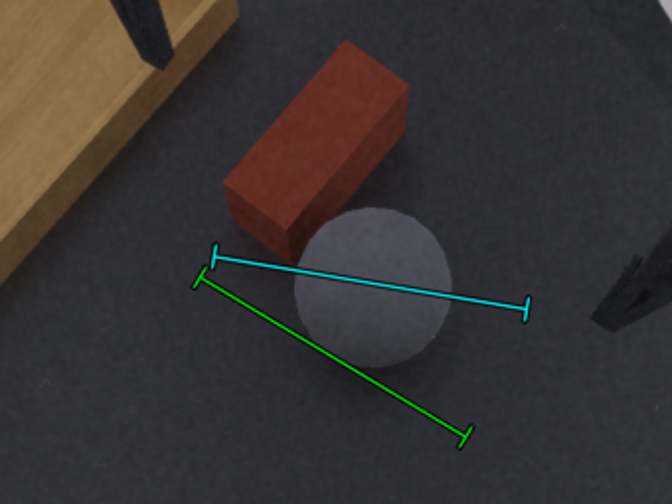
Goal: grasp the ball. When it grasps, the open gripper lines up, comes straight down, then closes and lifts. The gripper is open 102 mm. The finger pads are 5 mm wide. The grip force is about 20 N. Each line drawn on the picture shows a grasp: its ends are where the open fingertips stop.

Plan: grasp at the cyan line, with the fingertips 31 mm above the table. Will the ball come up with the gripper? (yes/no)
yes
